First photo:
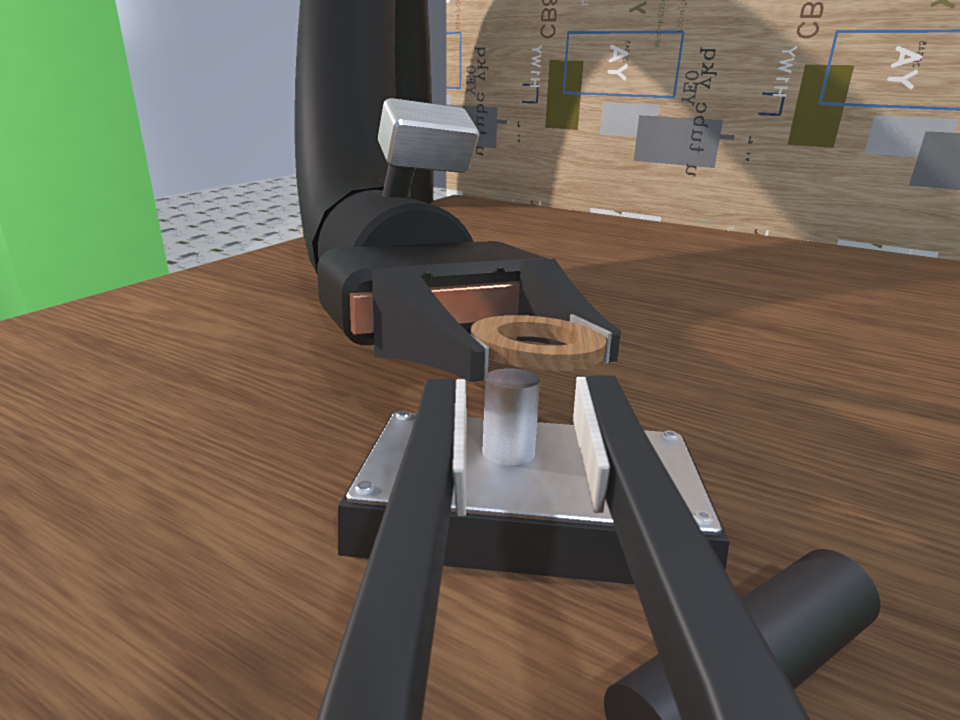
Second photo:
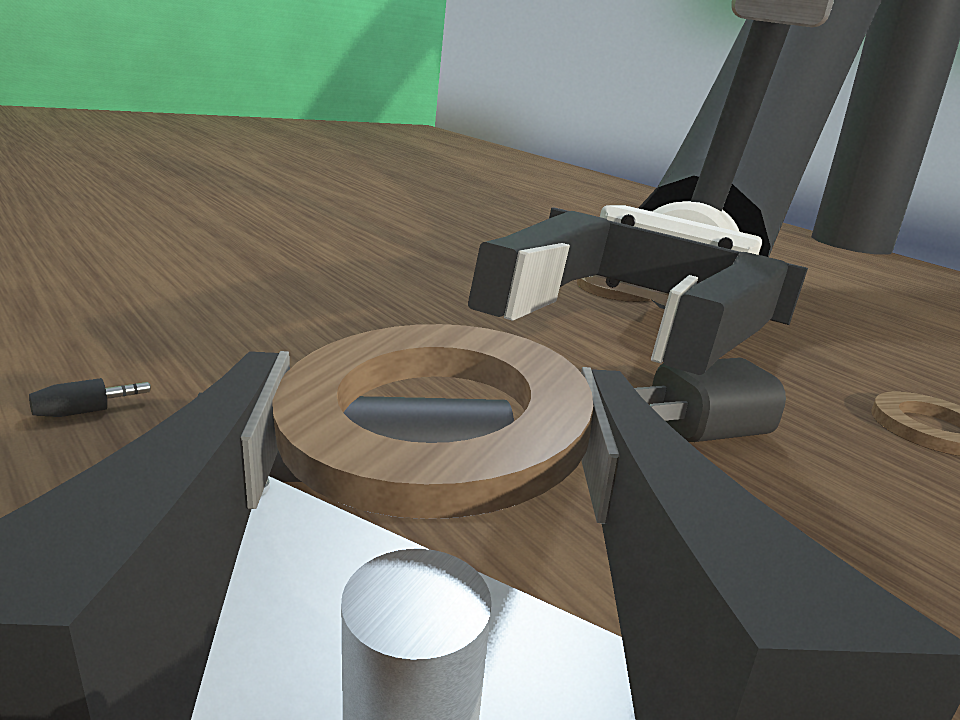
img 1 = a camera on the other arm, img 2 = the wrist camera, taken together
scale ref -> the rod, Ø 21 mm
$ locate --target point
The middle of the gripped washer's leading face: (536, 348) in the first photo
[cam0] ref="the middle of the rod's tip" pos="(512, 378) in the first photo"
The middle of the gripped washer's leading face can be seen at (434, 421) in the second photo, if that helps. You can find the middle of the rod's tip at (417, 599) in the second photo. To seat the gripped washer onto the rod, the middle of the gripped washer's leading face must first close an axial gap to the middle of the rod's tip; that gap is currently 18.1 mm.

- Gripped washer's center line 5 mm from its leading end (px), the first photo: (538, 334)
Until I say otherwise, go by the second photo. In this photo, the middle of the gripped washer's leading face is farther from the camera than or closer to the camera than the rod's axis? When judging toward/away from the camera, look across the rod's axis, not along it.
Farther
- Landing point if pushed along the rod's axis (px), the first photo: (533, 396)
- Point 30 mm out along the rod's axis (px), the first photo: (516, 302)
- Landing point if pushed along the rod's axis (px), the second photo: (429, 517)
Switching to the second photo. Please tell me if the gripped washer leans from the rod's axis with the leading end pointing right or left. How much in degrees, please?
Right, 2.8 degrees
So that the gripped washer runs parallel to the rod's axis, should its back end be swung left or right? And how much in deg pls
Right, 2.8 degrees
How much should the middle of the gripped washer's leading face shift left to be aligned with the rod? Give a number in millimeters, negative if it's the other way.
1.3
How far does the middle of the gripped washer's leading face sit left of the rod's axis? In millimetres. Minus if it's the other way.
-1.3
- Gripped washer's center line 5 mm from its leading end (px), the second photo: (434, 392)
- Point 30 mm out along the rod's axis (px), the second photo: (425, 416)
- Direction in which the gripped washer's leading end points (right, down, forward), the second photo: [-0.02, 0.89, 0.46]
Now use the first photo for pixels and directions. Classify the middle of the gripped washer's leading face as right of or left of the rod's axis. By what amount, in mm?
Right, 8.0 mm
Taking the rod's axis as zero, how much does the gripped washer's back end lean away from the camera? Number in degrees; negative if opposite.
1.4
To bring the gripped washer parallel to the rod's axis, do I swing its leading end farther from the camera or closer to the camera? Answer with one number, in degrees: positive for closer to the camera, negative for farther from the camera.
-1.4
